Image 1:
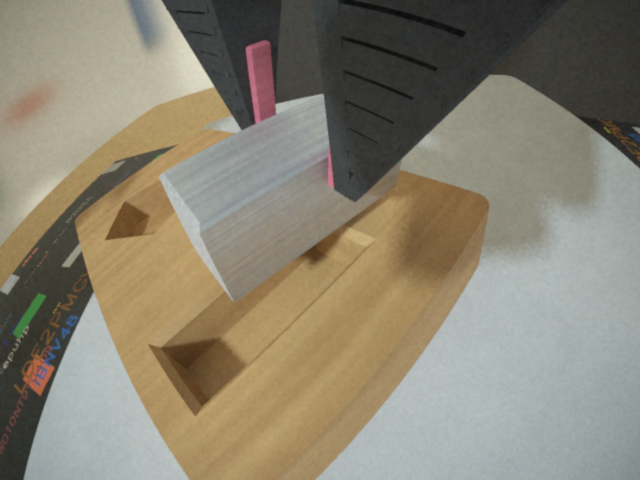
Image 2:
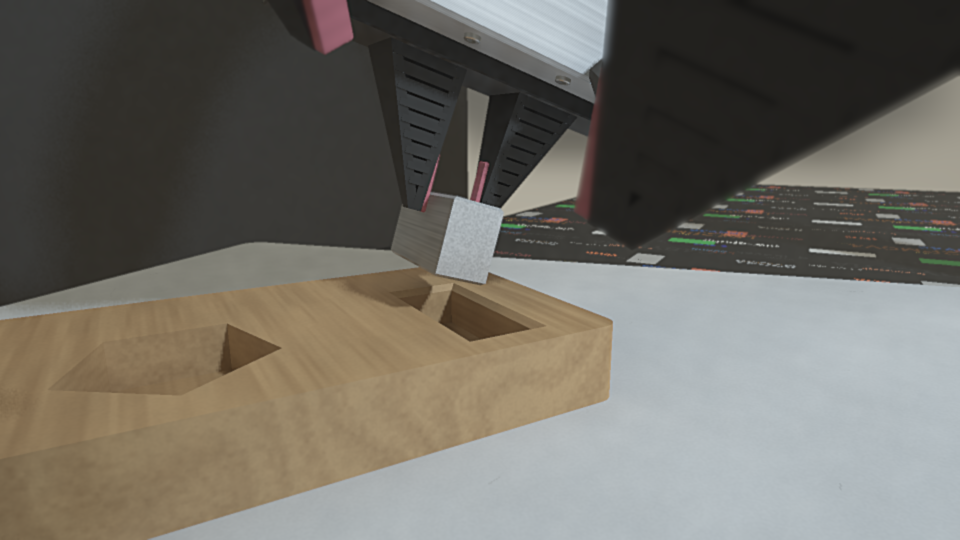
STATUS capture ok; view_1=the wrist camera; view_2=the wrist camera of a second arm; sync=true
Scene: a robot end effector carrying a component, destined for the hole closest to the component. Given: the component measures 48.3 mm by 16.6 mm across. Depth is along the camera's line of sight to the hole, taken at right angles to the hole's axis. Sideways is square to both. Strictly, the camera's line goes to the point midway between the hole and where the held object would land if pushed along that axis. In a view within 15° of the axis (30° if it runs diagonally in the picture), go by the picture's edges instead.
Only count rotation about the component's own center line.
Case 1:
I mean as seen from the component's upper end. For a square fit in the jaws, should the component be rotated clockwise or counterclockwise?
Counterclockwise

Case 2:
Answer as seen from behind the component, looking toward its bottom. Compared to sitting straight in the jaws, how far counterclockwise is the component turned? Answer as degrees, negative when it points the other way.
-7
